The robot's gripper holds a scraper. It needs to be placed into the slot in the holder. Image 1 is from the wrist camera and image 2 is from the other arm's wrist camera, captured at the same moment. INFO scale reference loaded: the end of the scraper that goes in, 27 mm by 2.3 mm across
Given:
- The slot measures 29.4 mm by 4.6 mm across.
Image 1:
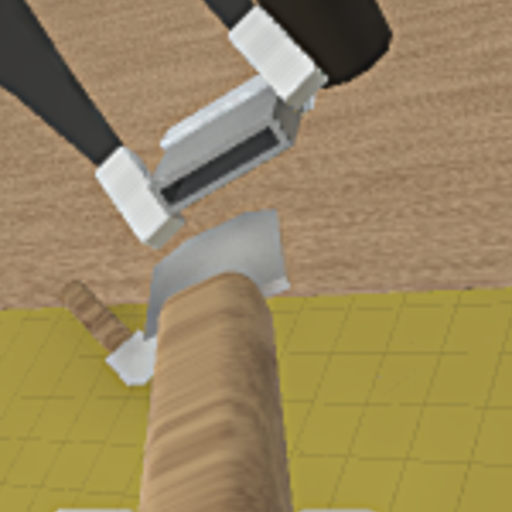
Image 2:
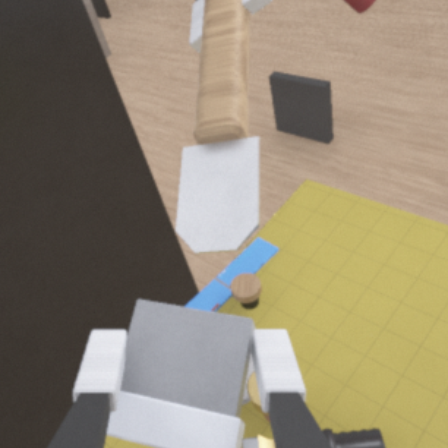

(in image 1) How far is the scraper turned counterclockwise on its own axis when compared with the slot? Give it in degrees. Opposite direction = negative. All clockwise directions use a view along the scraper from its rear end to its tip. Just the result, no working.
-7
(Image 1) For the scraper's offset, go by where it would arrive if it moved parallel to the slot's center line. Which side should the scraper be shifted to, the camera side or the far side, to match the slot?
The camera side, 3.6 mm.
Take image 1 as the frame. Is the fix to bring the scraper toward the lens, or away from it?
Toward the lens, 3.6 mm.
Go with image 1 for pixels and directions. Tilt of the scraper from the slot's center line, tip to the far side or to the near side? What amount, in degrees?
far side, 7°
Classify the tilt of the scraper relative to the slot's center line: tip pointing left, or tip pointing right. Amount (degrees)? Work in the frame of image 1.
left, 7°
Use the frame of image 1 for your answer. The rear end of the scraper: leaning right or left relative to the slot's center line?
right
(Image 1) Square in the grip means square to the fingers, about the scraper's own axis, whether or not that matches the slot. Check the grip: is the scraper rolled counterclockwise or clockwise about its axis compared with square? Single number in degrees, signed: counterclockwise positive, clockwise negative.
27
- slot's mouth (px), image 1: [218, 167]
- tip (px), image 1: [216, 228]
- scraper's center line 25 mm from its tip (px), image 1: [216, 277]
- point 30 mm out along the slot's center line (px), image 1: [195, 224]
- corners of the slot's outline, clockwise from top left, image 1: [158, 190], [269, 125], [281, 143], [170, 207]
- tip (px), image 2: [215, 251]
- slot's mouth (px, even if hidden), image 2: [196, 312]
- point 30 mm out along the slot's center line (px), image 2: [217, 219]
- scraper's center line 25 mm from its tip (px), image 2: [218, 183]
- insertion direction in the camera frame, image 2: [-0.23, 0.90, -0.36]
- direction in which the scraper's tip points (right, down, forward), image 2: [-0.07, 0.90, -0.43]
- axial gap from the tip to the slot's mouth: 21.4 mm
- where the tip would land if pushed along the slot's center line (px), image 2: [201, 317]
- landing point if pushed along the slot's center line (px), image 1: [231, 188]
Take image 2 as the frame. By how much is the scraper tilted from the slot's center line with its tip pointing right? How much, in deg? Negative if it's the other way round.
9
